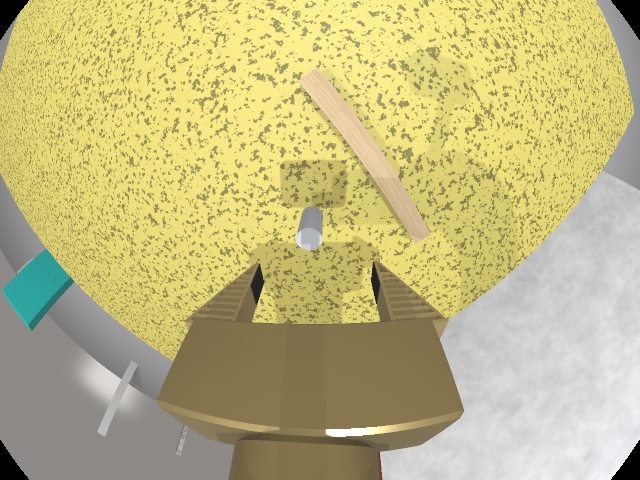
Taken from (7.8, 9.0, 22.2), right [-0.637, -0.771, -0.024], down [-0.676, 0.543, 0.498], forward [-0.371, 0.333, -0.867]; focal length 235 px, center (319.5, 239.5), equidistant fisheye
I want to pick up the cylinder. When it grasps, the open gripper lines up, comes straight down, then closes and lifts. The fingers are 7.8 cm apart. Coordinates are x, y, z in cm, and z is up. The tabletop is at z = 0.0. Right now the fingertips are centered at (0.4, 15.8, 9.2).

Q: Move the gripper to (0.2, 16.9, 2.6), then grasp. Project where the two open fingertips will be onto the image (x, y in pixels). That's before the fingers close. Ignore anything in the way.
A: (272, 237) and (353, 235)

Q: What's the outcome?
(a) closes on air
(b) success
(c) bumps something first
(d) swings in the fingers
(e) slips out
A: b

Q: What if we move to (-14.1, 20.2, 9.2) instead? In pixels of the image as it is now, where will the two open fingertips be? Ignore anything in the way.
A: (335, 371) and (403, 366)

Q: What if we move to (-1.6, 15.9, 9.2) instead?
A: (281, 290) and (385, 288)

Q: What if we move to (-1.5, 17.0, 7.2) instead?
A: (274, 279) and (368, 277)

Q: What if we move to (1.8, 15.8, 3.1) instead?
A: (267, 222) and (352, 219)

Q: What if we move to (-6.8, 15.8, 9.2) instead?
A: (325, 325) and (413, 320)

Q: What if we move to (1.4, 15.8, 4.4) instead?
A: (266, 231) and (356, 229)

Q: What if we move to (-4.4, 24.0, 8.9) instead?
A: (245, 339) and (324, 342)

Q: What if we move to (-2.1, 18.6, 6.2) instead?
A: (269, 284) and (355, 283)
